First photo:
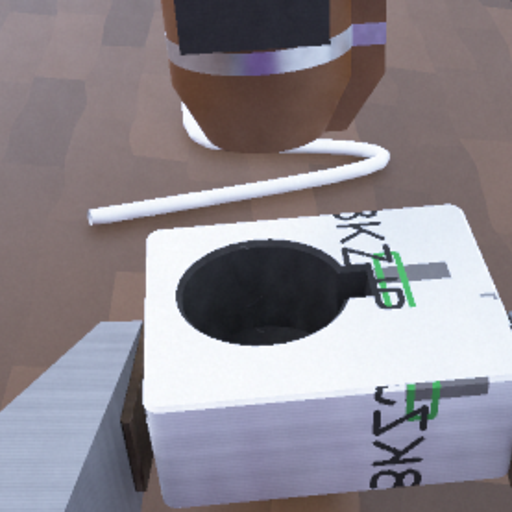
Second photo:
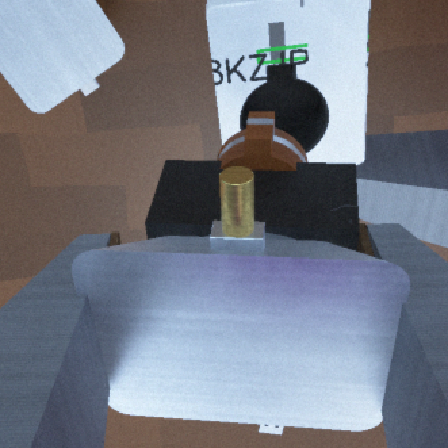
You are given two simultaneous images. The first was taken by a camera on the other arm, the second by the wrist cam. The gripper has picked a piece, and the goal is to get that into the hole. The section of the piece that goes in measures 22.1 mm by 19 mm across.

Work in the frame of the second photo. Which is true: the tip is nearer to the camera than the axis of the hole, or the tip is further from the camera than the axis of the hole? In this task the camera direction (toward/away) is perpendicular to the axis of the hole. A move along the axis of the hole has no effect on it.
nearer
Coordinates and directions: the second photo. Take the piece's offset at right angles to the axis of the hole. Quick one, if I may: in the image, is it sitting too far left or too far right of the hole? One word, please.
left
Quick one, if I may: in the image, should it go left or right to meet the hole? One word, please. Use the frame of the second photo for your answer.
right
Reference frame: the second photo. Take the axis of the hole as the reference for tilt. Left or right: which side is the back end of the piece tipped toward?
Left
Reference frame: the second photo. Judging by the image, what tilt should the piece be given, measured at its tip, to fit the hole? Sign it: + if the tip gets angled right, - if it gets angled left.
-7°
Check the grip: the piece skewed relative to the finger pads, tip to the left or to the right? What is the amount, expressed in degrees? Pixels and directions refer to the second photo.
7° right
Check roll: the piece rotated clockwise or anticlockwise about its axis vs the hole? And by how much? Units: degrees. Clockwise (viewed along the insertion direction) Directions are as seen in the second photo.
4° clockwise
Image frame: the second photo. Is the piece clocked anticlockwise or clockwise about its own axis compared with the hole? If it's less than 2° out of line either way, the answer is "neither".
clockwise
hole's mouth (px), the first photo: (262, 288)
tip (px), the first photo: (265, 129)
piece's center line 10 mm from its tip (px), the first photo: (259, 33)
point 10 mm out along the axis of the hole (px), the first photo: (257, 215)
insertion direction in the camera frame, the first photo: [0.05, 0.70, 0.71]
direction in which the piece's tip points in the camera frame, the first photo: [0.07, 0.78, 0.63]
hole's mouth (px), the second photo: (284, 120)
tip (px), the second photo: (263, 154)
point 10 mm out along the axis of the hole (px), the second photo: (287, 141)
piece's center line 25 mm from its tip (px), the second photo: (254, 223)
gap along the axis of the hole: 17.3 mm
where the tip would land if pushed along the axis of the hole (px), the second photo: (260, 116)
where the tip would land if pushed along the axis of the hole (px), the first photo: (273, 261)
